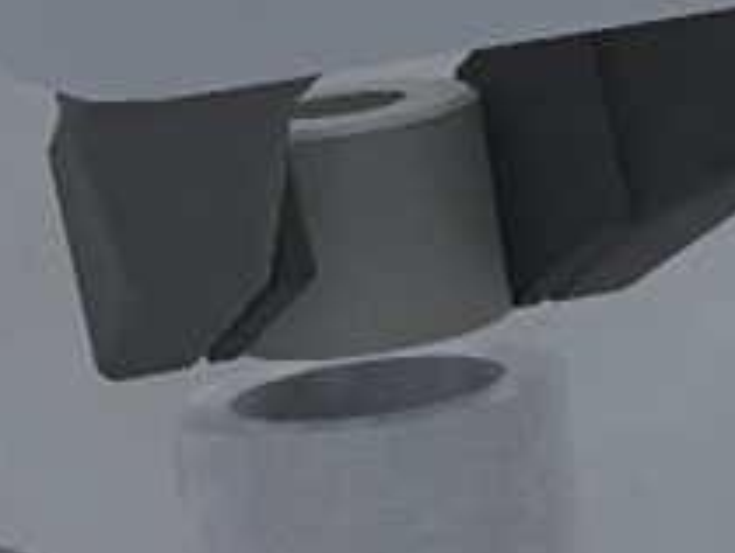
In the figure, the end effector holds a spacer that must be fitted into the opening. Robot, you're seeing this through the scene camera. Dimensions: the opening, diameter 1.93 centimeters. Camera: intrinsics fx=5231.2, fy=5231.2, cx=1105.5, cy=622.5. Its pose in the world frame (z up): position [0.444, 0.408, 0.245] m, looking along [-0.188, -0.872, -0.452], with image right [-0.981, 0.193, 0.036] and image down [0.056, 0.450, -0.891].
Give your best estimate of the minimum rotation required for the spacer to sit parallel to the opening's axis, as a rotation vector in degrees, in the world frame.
[0, -1, 0]
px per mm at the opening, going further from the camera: 2.9
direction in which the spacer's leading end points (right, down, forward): [0.12, 0.96, 0.27]
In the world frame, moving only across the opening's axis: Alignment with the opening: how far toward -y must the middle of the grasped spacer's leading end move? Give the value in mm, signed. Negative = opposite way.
4.8
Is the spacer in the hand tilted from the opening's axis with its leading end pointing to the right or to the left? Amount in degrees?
1.0° right
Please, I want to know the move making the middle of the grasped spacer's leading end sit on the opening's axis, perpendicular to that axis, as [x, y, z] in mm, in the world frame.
[0.9, -4.8, -1.2]
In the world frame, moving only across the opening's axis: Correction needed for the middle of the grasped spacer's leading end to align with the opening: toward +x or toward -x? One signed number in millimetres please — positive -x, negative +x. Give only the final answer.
-0.9
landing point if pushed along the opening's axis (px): [384, 399]
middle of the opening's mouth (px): [367, 387]
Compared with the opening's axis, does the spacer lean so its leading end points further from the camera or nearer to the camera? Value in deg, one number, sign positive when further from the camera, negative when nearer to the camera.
0.4
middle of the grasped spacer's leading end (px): [374, 326]
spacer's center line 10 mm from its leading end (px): [351, 182]
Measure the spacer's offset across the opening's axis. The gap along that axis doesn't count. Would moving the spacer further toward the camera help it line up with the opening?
No
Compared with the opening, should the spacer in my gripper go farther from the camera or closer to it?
It should go farther from the camera.
